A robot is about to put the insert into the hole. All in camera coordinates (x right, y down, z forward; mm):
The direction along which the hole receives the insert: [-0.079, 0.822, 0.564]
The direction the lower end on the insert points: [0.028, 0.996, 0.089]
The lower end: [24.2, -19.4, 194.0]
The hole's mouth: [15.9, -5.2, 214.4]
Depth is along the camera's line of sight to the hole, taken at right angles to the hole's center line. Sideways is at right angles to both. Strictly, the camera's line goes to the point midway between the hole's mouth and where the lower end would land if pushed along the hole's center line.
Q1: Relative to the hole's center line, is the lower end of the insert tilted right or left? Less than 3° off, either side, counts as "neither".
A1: right
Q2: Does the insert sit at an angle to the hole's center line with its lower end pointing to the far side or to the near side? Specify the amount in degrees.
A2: near side, 28°
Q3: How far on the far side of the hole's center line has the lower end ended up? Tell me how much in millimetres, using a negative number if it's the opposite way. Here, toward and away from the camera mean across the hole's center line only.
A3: -7.6
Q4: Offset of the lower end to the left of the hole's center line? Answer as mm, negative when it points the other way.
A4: -7.8
